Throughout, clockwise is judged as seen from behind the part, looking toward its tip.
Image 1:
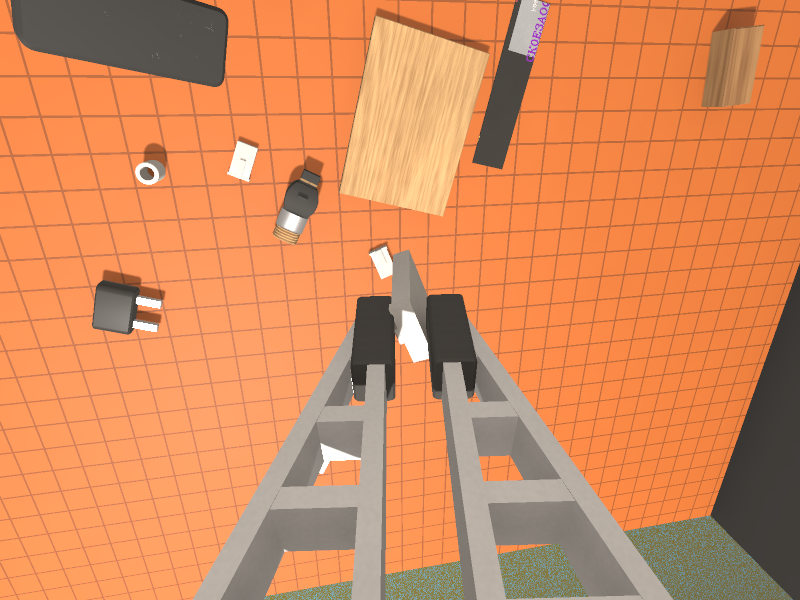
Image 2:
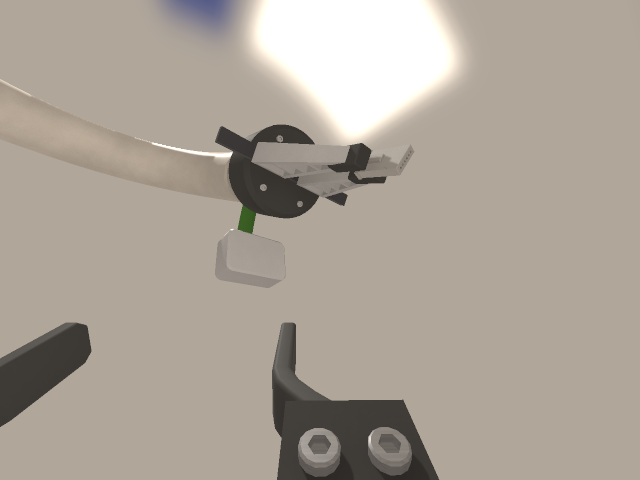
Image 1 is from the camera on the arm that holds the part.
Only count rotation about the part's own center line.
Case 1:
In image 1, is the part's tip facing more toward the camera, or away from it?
away
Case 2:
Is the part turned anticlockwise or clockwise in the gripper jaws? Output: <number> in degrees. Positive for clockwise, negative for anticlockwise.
-19
